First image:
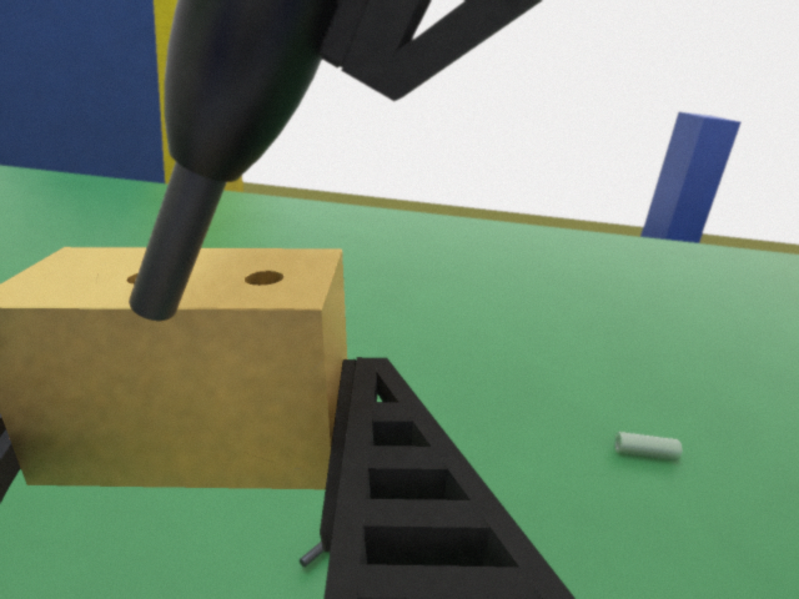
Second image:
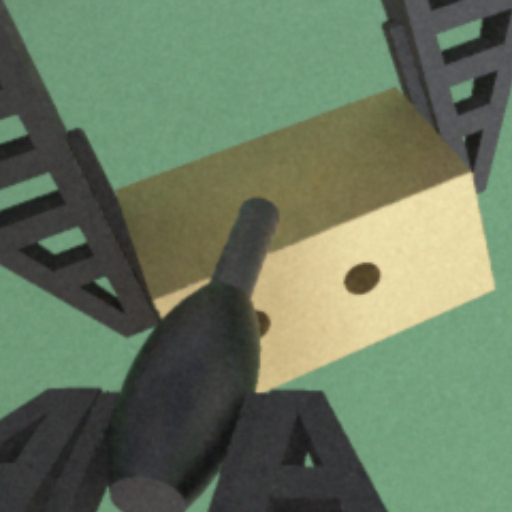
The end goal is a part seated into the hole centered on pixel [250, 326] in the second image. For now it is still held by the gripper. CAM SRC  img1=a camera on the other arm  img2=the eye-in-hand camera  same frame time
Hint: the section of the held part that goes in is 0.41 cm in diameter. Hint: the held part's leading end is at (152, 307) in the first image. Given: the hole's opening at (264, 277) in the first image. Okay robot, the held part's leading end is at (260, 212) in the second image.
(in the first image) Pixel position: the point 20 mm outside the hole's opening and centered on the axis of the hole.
(244, 101)
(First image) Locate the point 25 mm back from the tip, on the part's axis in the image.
(251, 35)
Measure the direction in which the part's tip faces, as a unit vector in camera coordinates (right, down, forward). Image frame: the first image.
[-0.47, 0.78, 0.42]
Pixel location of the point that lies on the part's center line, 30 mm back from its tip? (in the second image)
(174, 432)
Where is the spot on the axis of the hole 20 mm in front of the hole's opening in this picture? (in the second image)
(301, 440)
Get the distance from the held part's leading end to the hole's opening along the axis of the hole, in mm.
3.9 mm
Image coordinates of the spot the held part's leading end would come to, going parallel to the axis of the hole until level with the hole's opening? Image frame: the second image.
(250, 194)
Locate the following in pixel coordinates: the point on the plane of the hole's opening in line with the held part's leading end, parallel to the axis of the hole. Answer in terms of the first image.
(160, 345)
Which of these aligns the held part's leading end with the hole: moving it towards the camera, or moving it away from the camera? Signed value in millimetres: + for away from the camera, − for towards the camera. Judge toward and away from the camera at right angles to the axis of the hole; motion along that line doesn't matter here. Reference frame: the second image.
16.4
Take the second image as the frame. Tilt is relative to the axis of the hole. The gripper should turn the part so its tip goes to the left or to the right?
So the tip goes to the left.
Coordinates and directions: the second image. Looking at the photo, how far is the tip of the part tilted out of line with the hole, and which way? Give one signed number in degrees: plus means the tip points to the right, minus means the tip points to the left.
28°
